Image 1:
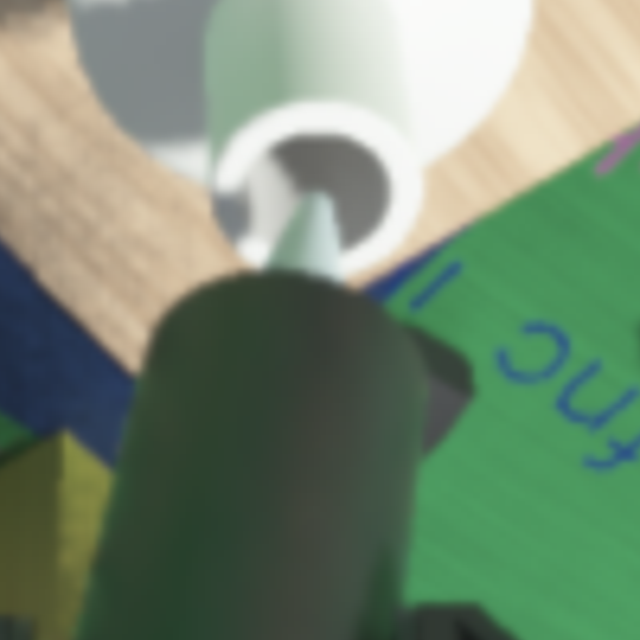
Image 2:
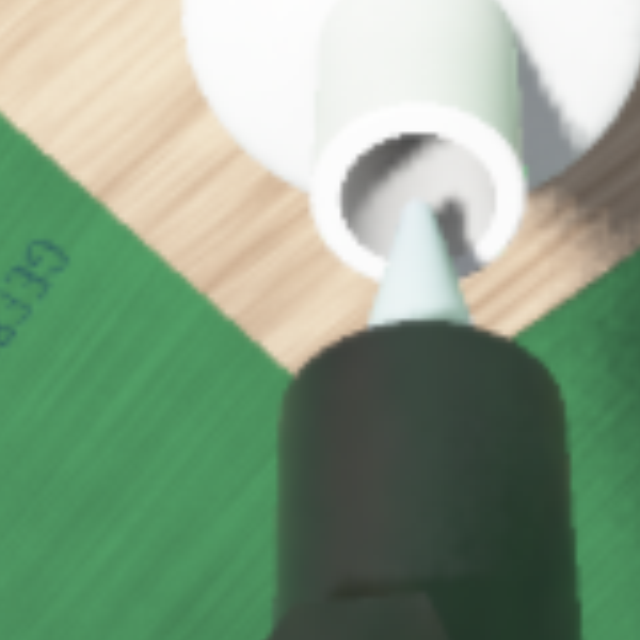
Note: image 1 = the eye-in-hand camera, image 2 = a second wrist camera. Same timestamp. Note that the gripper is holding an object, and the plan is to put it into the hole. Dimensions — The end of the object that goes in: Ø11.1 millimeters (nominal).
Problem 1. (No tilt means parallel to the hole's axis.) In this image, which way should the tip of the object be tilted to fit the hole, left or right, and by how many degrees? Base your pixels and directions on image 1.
Left, 8 degrees
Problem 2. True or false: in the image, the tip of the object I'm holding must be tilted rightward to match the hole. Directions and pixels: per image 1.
False
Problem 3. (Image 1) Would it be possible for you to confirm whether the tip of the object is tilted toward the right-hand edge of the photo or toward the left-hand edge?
It is tilted toward the right-hand edge.
